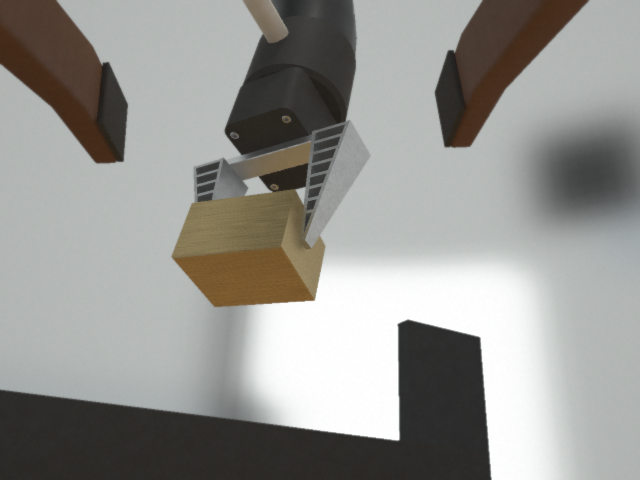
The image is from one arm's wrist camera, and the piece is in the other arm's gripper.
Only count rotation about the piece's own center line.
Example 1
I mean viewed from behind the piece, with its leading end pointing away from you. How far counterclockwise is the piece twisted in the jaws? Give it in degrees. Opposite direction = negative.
8
